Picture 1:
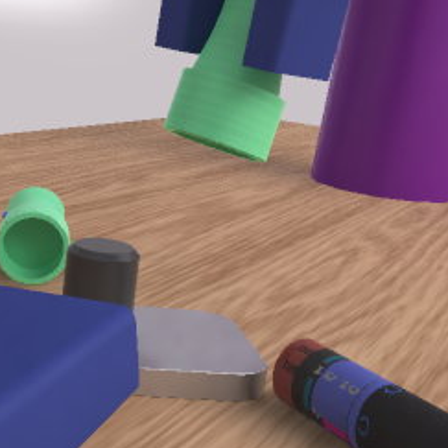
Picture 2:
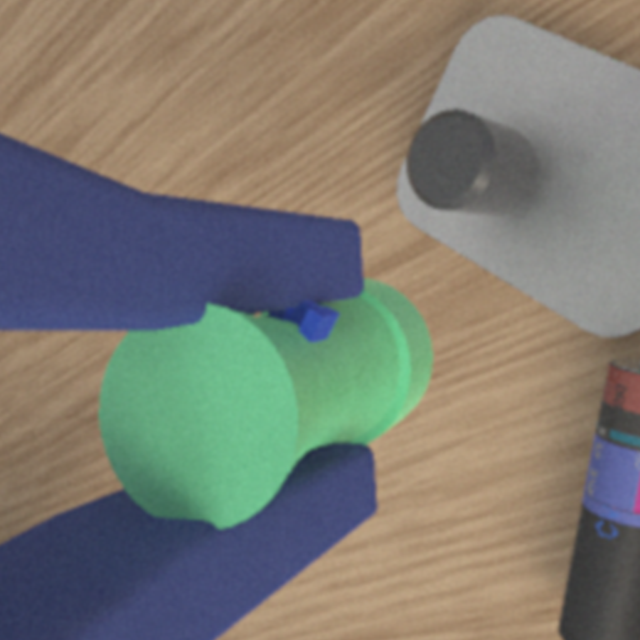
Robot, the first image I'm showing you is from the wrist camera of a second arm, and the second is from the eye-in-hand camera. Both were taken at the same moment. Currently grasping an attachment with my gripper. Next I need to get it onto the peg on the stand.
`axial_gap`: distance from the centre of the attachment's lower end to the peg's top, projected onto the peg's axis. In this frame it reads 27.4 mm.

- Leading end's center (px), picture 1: [213, 145]
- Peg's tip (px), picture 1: [104, 245]
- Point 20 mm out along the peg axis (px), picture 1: [114, 155]
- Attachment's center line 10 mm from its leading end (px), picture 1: [230, 97]
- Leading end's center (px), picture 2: [357, 354]
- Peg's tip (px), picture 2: [444, 159]
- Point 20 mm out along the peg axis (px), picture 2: [377, 142]
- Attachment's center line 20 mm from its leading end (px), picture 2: [301, 376]
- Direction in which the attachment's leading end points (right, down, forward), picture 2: [0.32, -0.12, 0.94]
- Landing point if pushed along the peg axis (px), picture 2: [451, 339]
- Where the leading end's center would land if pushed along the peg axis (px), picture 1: [197, 283]
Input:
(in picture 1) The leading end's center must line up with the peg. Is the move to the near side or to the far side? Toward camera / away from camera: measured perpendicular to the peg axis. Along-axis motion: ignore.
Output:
Far side
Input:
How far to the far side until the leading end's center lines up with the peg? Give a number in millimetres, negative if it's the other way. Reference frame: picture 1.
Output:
21
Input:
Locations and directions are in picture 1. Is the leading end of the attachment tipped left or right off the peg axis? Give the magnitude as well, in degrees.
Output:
Left, 13 degrees
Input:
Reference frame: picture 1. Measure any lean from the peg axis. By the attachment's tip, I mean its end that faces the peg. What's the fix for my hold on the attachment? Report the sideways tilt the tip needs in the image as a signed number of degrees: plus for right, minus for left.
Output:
13°
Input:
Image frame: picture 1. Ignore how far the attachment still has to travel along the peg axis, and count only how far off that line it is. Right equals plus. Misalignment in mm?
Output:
20 mm
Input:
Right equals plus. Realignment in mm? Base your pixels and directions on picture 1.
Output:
-20 mm
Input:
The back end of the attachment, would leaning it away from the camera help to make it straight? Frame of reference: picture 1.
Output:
No
